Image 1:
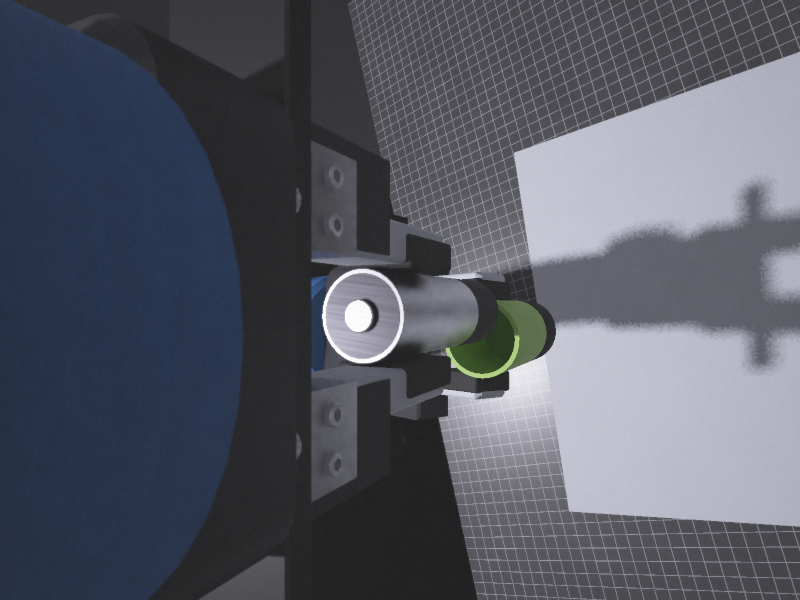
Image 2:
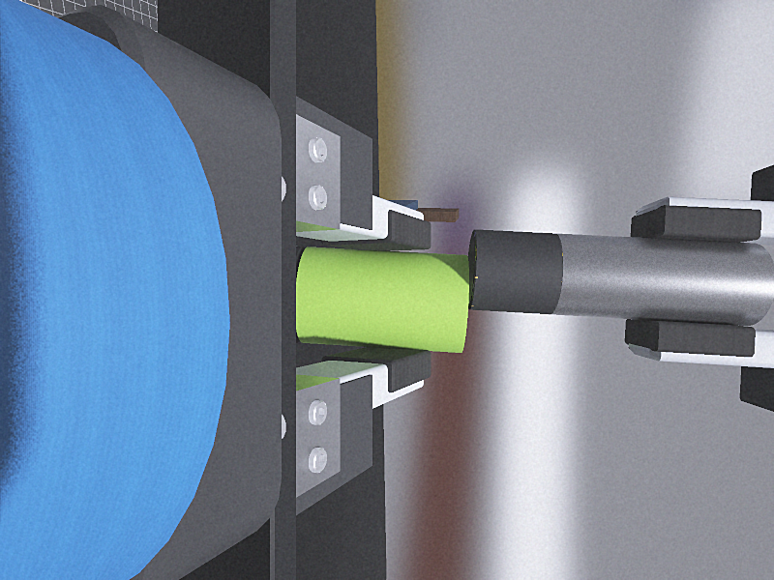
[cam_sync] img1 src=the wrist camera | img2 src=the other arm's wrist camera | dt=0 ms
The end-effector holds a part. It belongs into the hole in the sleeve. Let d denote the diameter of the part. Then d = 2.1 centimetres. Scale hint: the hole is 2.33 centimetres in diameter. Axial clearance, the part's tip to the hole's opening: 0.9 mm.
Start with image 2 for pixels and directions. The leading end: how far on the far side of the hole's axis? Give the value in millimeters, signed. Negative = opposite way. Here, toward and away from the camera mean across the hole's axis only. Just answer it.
-3.7
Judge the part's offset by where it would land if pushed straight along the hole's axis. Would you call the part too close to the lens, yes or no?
Yes
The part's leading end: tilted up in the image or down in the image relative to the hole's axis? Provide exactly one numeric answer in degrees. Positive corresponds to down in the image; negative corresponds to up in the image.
0
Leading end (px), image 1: (468, 311)
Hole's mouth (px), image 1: (480, 338)
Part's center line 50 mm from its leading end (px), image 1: (401, 314)
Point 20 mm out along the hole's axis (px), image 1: (459, 342)
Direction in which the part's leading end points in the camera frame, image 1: [0.45, 0.01, 0.89]
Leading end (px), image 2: (470, 269)
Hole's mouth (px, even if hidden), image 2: (463, 303)
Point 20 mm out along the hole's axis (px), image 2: (539, 308)
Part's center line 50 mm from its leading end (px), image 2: (667, 280)
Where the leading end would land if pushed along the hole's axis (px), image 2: (466, 269)
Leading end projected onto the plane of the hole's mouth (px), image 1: (469, 311)
